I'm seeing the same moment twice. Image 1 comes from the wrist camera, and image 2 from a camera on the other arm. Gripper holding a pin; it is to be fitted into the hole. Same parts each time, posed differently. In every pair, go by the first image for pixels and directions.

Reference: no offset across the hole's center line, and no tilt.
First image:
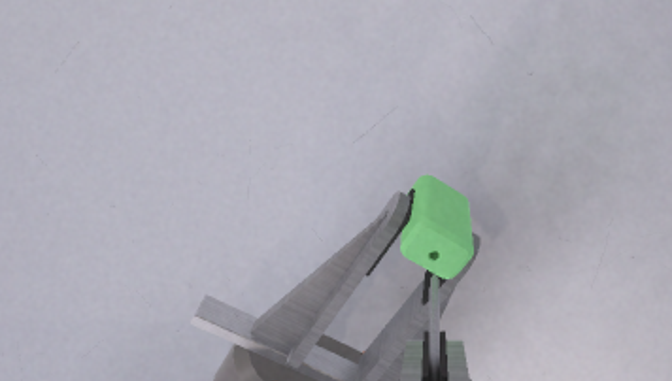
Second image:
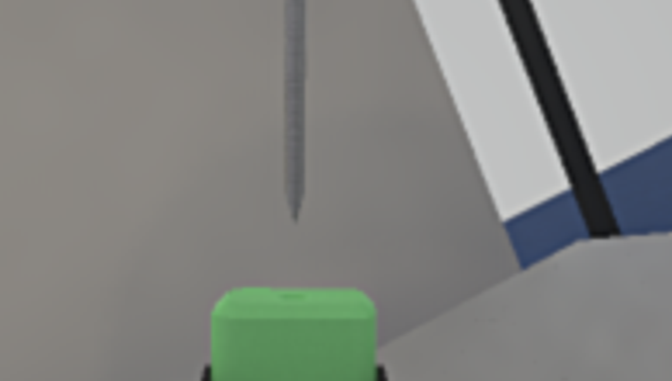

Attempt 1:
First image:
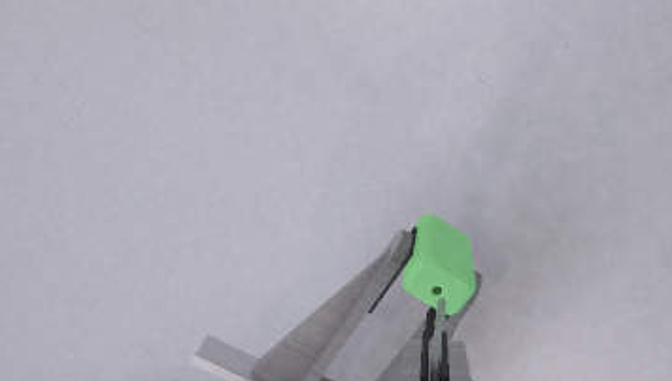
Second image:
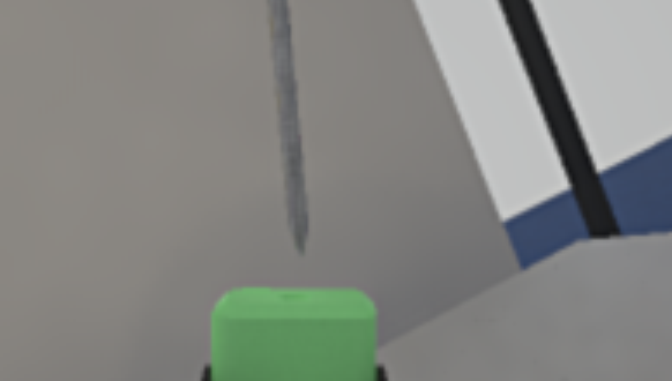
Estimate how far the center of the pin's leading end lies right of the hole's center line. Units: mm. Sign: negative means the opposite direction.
2

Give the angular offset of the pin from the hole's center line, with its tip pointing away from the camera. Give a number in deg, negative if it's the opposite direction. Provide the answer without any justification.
7
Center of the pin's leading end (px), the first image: [442, 297]
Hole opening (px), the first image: [436, 291]
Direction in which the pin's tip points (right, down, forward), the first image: [0.04, -0.37, 0.93]

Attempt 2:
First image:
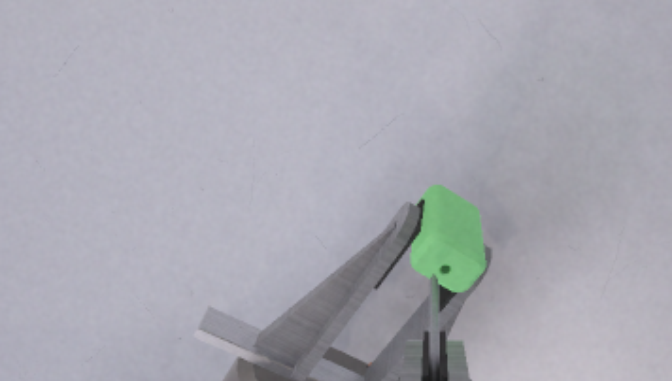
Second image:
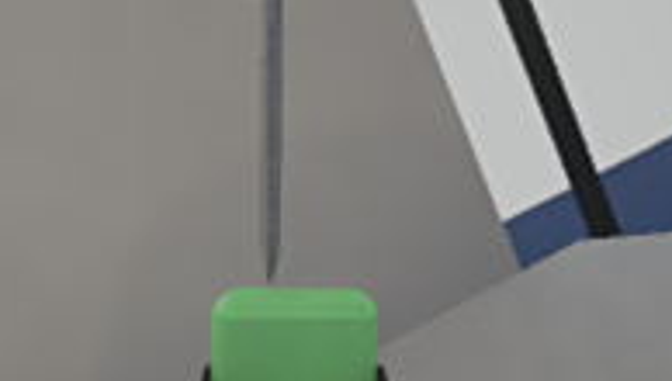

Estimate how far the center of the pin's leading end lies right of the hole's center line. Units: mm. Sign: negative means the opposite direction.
-4

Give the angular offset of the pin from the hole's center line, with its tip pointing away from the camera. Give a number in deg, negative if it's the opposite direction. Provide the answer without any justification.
0
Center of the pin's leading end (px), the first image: [433, 273]
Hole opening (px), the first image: [445, 270]
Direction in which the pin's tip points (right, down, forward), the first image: [-0.01, -0.55, 0.83]

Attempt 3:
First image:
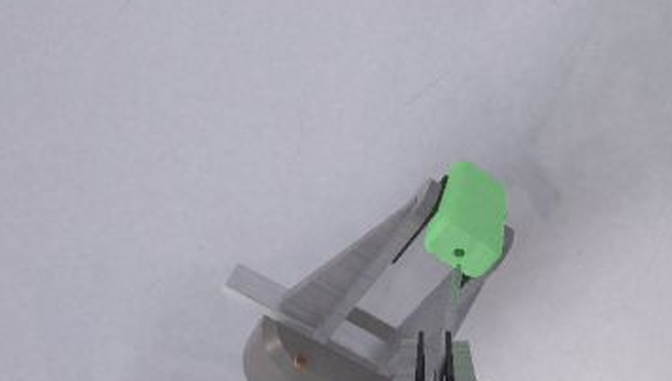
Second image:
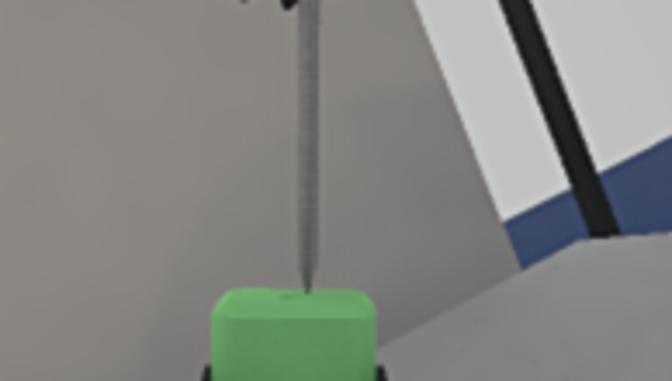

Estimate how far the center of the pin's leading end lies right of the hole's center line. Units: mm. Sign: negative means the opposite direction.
0

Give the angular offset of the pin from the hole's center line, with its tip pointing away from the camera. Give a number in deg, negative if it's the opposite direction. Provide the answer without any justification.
0
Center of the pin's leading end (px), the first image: [459, 263]
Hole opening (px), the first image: [459, 253]
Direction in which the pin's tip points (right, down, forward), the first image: [0.13, -0.63, 0.76]

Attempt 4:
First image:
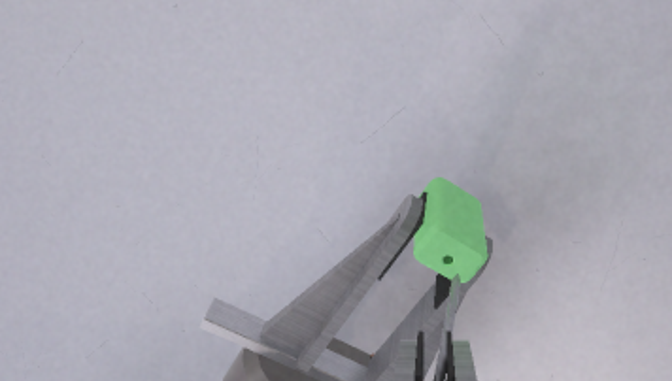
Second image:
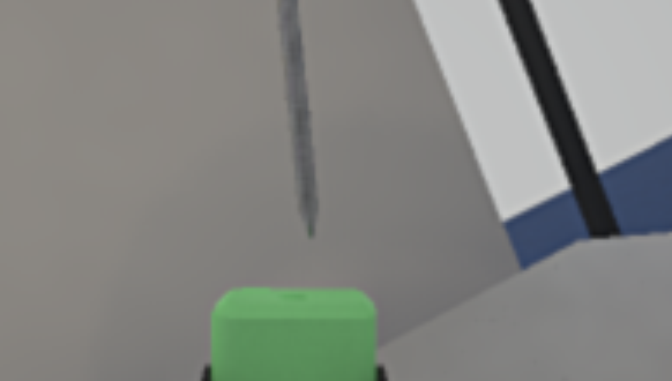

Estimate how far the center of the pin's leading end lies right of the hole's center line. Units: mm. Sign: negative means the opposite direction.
3

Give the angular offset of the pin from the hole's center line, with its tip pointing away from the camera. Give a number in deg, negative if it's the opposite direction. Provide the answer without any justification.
0
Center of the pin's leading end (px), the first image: [457, 273]
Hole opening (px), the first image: [448, 260]
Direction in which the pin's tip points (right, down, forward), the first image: [0.12, -0.56, 0.82]

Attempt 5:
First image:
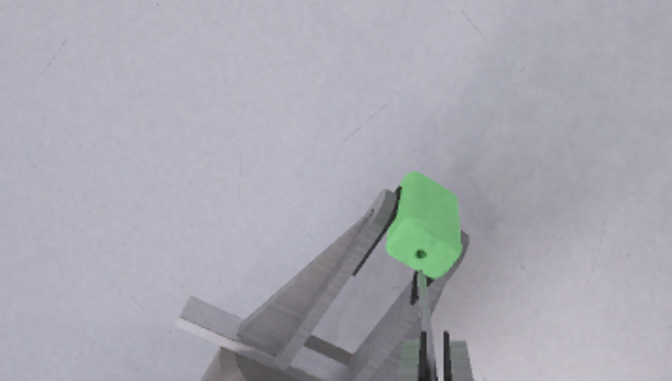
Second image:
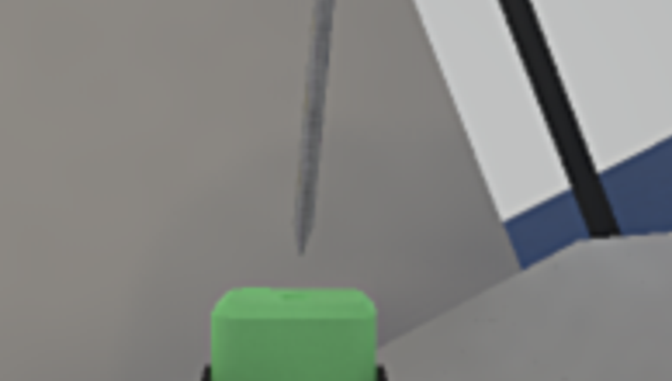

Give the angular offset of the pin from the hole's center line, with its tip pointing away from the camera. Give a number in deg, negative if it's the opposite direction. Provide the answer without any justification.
-2
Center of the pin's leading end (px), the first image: [420, 269]
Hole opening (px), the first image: [420, 255]
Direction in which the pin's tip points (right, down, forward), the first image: [-0.08, -0.59, 0.81]
